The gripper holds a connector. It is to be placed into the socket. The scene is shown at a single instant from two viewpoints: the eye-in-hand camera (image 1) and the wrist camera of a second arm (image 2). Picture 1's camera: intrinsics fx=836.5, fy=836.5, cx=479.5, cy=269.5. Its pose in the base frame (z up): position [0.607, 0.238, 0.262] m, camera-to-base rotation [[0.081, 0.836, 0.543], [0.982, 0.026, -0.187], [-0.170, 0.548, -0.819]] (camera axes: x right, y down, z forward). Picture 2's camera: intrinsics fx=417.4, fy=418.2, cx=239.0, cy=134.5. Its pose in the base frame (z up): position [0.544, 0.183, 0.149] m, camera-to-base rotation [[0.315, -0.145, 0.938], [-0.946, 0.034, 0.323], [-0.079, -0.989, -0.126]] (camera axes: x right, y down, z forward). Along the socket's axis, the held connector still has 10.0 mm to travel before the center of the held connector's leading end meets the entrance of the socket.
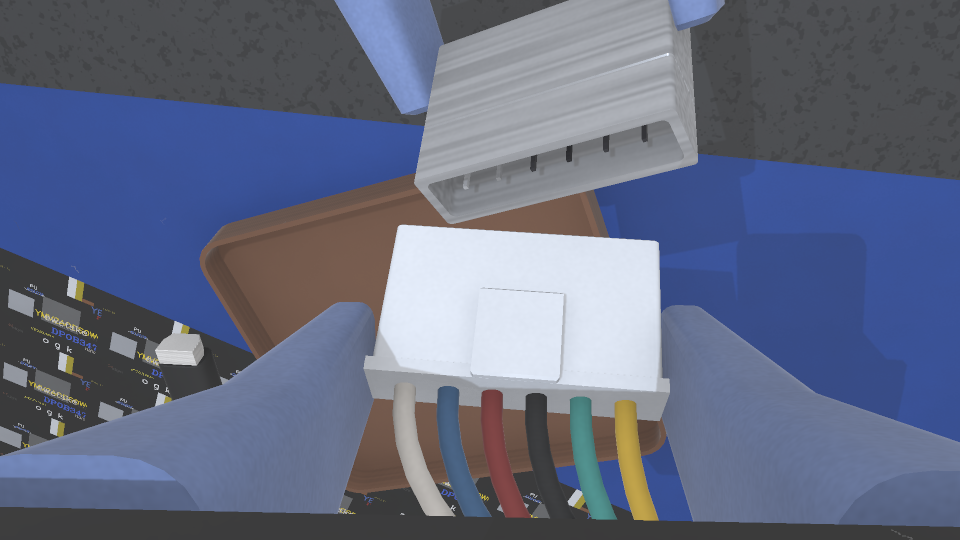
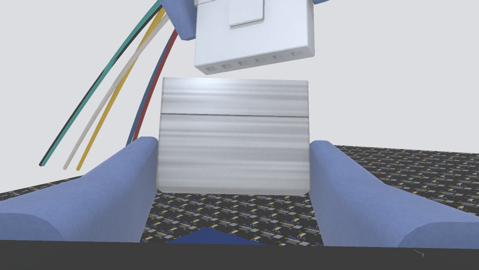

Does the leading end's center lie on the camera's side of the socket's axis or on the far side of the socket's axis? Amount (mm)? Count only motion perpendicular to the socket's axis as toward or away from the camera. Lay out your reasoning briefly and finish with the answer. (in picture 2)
Picture 2: leading end at (252, 61), socket at (235, 86)
Picture 1: leading end at (526, 247), socket at (550, 172)
Let g be the gap along the axis, d the offset away from picture 2's camera, and s the offset to the right in picture 2
s ≈ 5.2 mm
In picture 2 it looks 7.9 mm out along the axis: 0.93 g - 0.36 d + 0.01 s = 7.9
In picture 1 it looks 11.6 mm out along the axis: 0.76 g + 0.59 d + 0.28 s = 11.6
Solving: g = 10.1 mm, d = 4.2 mm
Answer: 4.2 mm to the far side

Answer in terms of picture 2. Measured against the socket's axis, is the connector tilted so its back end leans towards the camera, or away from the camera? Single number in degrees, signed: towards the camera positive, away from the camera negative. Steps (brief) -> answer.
Leading end at (252, 61)
20 mm back along its center line: (253, 6)
If it were straight, that would be at (253, 6)
The difference has a component of 0.0 px towards the camera
At about 1.65 px/mm, that's 0.0 / 1.65 = 0.0 mm
Its back end leans asin(0.0 / 20) = 0° that way
Answer: 0

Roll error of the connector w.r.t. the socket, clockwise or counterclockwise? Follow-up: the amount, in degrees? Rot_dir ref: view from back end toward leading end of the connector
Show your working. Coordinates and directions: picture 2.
Across its leading end, its midline runs from (199, 71) to (311, 51)
Matched to the socket, that would run from (191, 60) to (313, 63)
So it's rolled about 26° clockwise
Answer: 26° clockwise

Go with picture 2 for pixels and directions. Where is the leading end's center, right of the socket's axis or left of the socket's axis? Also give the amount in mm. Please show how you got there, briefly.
Leading end at (252, 61), socket at (235, 86)
Gap along the axis ≈ 10.0 mm
Pushed straight in, it lands at (252, 91)
Its miss has a component of 16.6 px right
Scale that way ≈ 3.23 px/mm
Offset = 16.6 / 3.23 = 5.1 mm
Answer: 5.1 mm right
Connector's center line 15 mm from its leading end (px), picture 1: (519, 333)
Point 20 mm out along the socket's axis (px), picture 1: (542, 281)
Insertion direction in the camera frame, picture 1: [0.10, -0.82, 0.56]
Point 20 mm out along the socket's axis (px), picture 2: (236, 26)
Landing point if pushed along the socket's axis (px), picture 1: (530, 196)
